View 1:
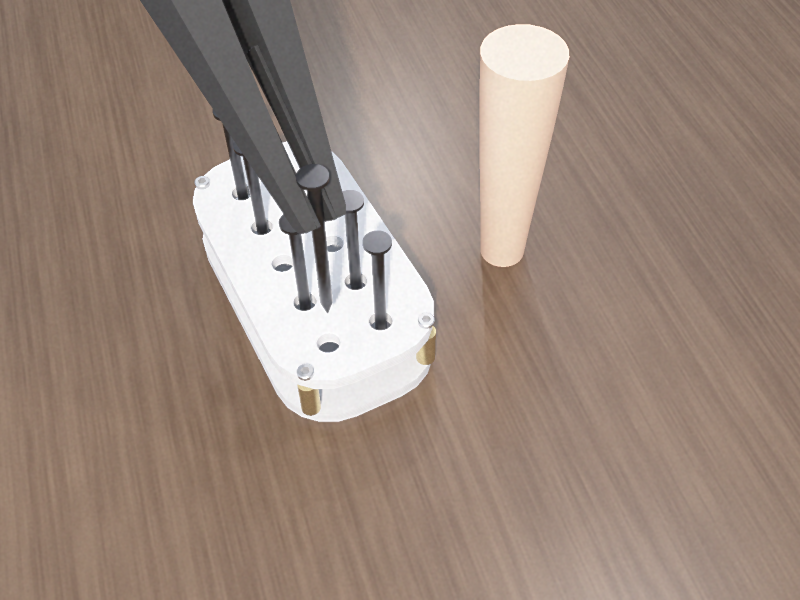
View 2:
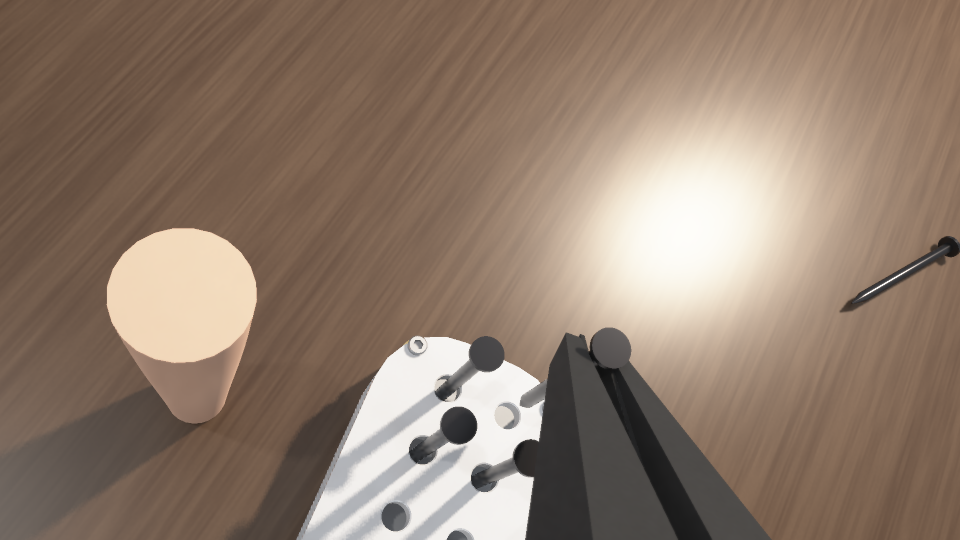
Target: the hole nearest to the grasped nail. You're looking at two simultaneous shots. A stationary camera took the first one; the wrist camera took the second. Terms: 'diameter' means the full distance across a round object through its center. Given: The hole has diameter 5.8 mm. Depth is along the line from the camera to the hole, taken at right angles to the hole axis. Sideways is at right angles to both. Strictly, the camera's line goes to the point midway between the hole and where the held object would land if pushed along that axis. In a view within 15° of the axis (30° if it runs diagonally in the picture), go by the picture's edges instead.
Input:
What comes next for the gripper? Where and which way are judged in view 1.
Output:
It's lined up and straight, so push it straight in.
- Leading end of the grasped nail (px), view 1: (327, 312)
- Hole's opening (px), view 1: (328, 342)
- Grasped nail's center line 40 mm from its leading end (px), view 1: (314, 194)
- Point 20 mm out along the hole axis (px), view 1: (322, 291)
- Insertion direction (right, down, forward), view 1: [0.01, 0.61, 0.79]
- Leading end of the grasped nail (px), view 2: (520, 405)
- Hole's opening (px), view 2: (507, 415)
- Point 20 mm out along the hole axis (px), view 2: (538, 396)
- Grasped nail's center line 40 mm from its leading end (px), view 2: (598, 356)
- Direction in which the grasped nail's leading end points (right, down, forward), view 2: [-0.27, 0.34, 0.90]
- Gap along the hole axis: 11 mm
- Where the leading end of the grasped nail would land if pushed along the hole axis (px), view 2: (503, 415)
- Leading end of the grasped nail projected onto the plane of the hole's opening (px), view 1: (330, 340)
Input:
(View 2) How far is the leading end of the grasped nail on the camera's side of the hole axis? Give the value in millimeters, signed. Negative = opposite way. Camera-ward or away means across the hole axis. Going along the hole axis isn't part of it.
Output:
1
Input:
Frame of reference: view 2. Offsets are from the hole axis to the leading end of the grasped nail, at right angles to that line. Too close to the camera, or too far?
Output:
Too close.
